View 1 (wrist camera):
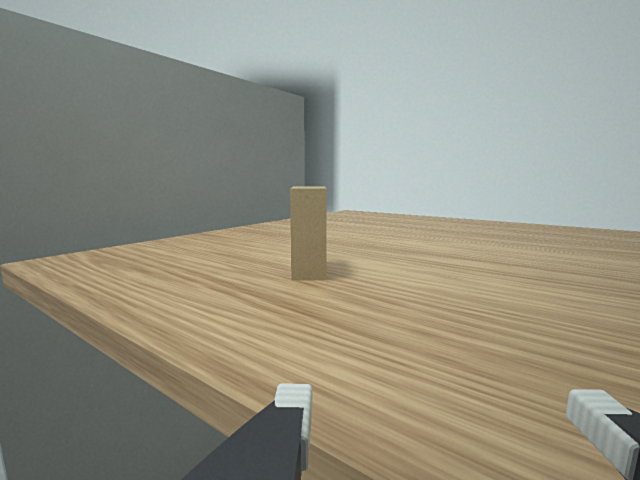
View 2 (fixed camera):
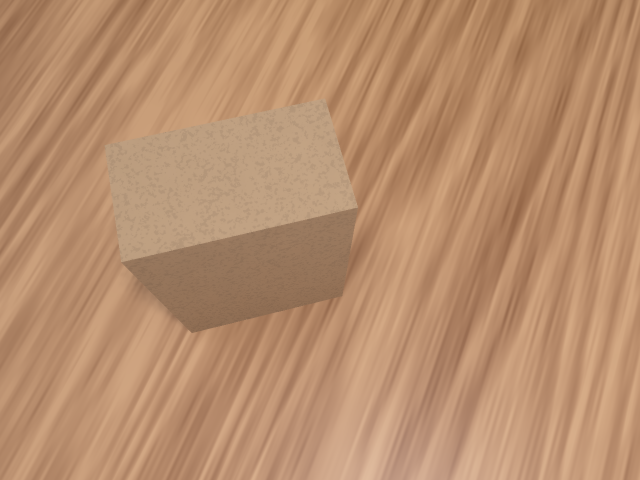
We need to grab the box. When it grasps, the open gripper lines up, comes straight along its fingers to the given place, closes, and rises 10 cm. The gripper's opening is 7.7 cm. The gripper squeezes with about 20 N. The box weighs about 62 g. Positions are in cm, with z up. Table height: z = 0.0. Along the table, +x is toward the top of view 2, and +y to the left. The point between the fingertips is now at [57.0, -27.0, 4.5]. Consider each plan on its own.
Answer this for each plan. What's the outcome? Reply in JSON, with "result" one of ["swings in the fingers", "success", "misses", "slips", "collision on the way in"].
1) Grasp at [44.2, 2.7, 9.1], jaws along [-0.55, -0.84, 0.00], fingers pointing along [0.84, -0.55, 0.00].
{"result": "slips"}
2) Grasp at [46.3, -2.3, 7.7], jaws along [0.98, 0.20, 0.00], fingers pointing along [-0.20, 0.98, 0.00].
{"result": "success"}
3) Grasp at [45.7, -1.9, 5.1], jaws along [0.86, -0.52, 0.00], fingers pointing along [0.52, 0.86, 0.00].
{"result": "slips"}
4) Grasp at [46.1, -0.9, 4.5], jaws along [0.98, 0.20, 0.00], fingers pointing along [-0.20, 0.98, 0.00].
{"result": "success"}
